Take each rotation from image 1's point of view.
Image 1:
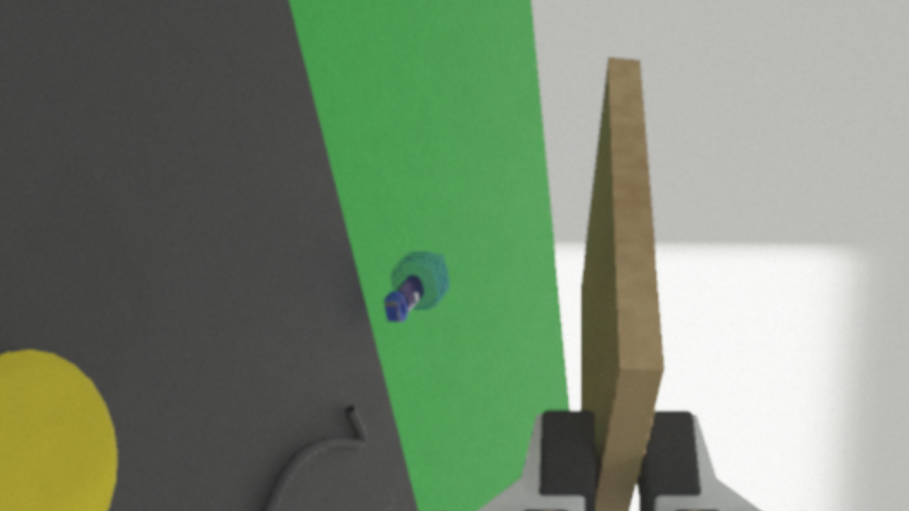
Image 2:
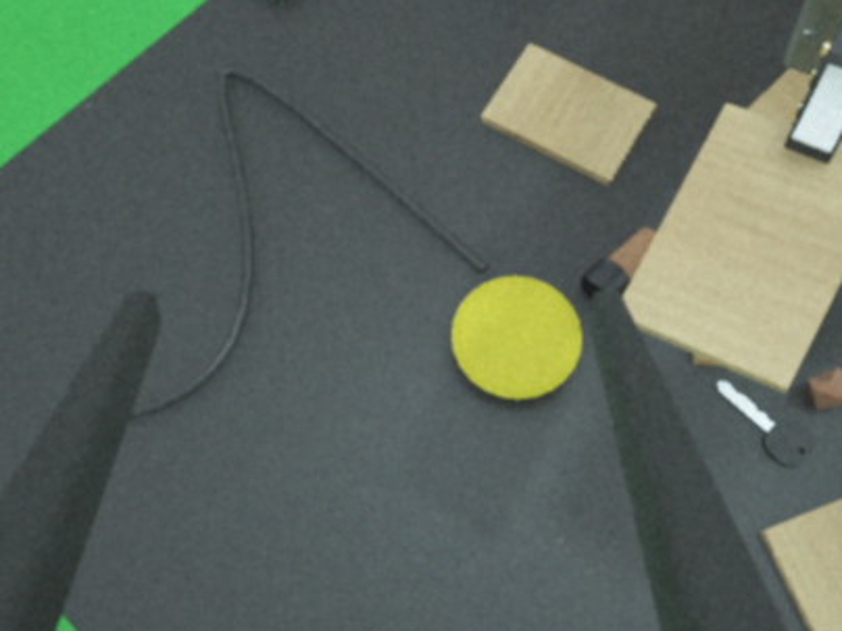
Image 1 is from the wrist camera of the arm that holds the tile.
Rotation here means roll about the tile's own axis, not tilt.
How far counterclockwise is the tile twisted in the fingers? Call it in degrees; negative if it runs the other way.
-5
